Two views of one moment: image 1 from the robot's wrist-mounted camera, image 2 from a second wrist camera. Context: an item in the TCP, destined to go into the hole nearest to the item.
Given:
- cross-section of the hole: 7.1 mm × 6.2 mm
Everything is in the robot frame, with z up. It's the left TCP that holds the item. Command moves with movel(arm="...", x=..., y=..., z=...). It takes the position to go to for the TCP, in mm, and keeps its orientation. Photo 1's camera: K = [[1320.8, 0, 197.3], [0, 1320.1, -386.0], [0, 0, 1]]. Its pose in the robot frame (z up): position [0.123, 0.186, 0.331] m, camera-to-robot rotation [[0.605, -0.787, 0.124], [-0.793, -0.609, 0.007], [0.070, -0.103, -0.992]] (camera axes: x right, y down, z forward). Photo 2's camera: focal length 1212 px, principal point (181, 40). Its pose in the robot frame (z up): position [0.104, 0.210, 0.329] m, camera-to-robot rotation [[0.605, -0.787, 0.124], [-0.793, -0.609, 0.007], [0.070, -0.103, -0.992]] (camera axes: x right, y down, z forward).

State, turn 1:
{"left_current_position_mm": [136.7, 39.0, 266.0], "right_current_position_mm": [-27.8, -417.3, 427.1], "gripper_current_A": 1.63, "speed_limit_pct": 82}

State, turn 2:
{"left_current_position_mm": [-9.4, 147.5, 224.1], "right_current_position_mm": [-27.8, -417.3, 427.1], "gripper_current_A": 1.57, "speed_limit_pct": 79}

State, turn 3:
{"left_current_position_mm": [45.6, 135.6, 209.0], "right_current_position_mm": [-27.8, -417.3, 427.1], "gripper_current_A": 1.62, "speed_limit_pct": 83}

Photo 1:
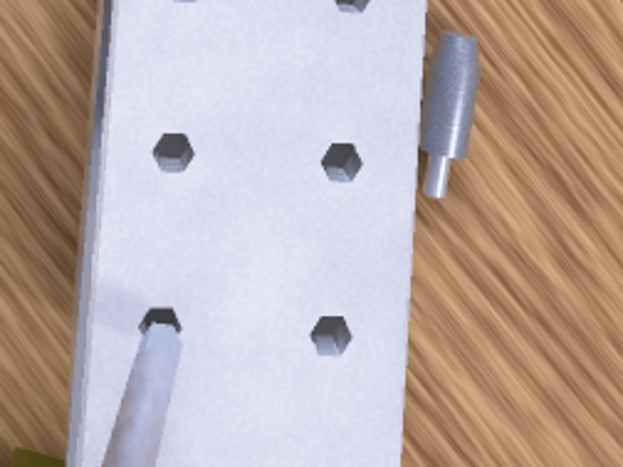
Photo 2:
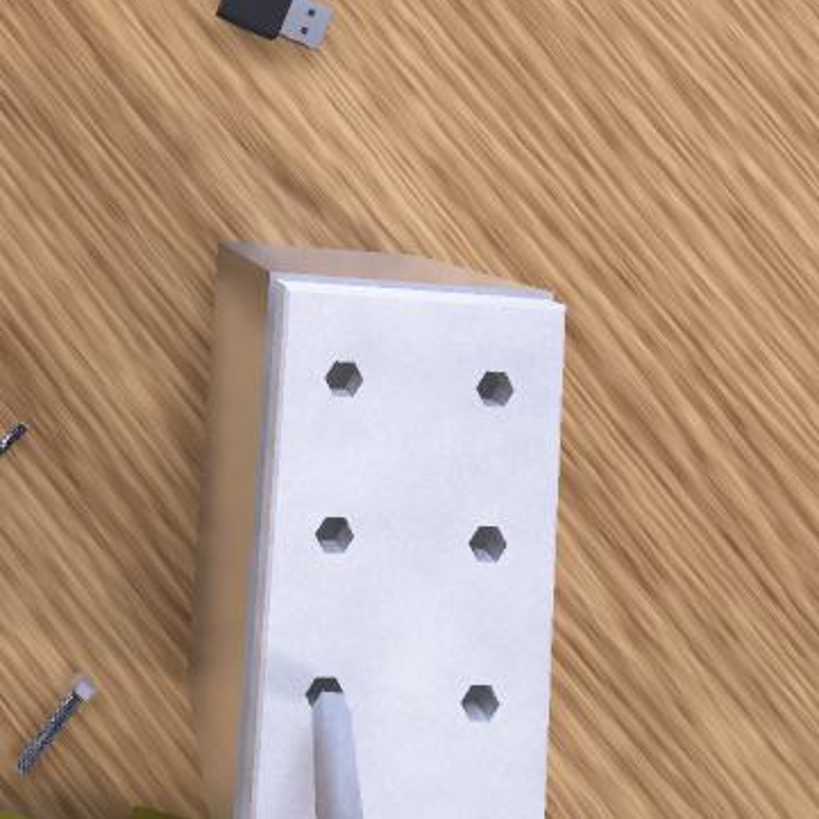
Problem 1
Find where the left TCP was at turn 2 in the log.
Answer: [-9.4, 147.5, 224.1]

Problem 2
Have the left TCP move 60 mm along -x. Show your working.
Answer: Now at [45.6, 135.6, 209.0]
Move by [-60.0, 0.0, 0.0]
x: 45.6 - 60.0 = -14.4
y: 135.6 + 0.0 = 135.6
z: 209.0 + 0.0 = 209.0
So: movel(arm="left", x=-14.4, y=135.6, z=209.0)

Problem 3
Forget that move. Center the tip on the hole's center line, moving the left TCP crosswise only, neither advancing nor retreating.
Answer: movel(arm="left", x=45.6, y=135.6, z=209.0)
